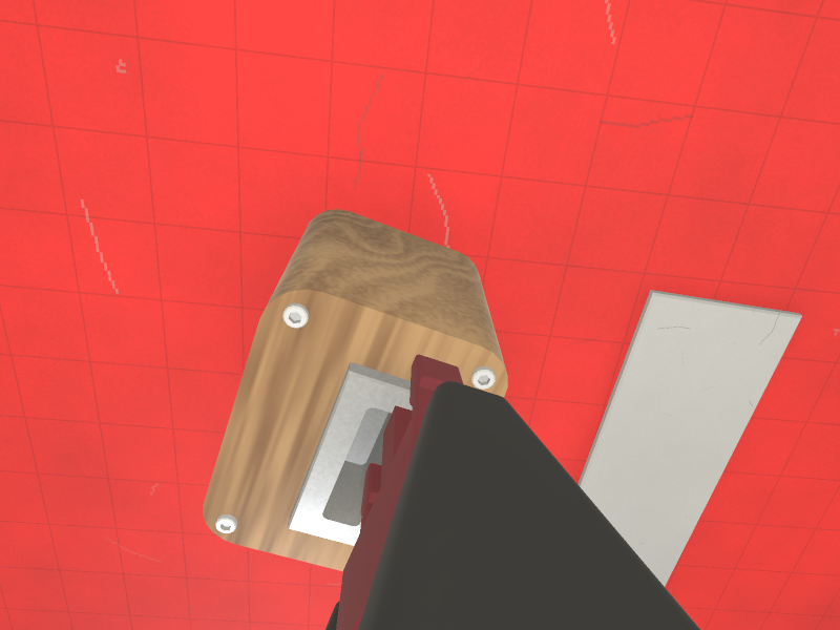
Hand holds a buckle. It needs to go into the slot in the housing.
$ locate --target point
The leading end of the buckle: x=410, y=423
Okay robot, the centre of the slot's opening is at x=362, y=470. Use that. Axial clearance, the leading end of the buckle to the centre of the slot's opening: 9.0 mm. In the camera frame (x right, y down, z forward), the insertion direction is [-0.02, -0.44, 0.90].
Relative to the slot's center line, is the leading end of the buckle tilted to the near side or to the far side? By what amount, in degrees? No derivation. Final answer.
Far side, 1°
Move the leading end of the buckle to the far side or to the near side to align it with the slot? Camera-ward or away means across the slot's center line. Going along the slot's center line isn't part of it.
Far side
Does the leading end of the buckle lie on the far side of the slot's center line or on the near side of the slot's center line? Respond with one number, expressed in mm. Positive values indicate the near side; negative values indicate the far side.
17.8
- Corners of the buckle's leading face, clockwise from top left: x=416, y=353, x=459, y=367, x=404, y=485, x=364, y=474
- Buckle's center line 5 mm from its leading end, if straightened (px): x=410, y=443
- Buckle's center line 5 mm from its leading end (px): x=410, y=442
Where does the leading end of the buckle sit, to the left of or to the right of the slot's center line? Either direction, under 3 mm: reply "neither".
Right
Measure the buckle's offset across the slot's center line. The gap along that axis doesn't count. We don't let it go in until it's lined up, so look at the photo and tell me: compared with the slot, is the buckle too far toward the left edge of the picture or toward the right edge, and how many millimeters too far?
Toward the right edge, 7.6 mm
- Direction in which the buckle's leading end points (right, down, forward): [-0.03, -0.43, 0.90]
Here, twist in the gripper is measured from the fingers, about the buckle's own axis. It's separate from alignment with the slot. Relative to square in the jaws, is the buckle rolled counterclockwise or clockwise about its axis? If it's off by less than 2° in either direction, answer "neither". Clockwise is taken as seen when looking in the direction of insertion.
neither
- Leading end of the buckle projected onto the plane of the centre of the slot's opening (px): x=410, y=392
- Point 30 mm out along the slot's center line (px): x=347, y=613
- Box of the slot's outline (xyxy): [320, 405, 409, 527]
